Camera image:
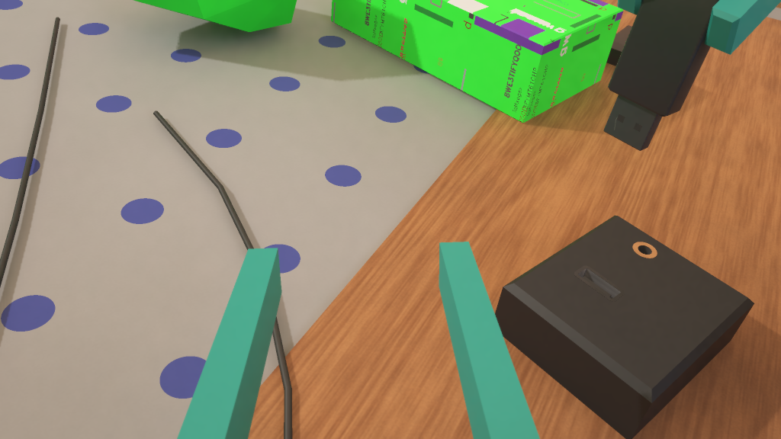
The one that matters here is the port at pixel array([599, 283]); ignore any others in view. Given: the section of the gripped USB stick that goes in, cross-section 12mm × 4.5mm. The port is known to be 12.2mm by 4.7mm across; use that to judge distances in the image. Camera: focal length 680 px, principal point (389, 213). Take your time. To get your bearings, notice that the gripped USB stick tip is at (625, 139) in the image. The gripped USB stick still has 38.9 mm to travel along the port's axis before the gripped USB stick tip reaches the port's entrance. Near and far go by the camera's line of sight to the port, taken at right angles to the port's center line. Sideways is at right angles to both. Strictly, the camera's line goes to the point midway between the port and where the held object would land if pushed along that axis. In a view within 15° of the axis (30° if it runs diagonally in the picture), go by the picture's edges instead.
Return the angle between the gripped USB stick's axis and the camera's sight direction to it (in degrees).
68°

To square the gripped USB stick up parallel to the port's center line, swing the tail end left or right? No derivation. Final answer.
Left

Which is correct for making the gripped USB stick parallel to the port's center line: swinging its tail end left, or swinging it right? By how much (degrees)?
Left, 3°

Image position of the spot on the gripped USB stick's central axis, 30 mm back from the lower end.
(671, 35)

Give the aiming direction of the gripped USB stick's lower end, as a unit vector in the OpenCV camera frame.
[-0.19, 0.81, 0.56]

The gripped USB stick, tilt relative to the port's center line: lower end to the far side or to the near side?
Near side

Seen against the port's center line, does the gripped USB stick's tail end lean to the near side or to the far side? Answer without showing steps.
Far side

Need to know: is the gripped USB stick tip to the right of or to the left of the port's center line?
Left

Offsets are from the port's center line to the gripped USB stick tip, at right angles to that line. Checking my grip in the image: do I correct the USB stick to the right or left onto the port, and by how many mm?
Right, 8 mm

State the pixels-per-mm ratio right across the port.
3.6

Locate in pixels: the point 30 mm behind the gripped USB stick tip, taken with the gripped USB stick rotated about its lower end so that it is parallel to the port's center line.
(664, 37)

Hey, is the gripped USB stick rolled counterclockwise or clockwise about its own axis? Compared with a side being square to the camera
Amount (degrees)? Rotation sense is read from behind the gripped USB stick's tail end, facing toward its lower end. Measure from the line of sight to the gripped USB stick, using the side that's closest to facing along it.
Clockwise, 20°

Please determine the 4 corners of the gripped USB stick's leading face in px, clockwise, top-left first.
(602, 131), (610, 128), (648, 148), (640, 151)

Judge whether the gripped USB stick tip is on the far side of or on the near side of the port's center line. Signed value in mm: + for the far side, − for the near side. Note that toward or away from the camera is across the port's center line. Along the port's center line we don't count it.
15
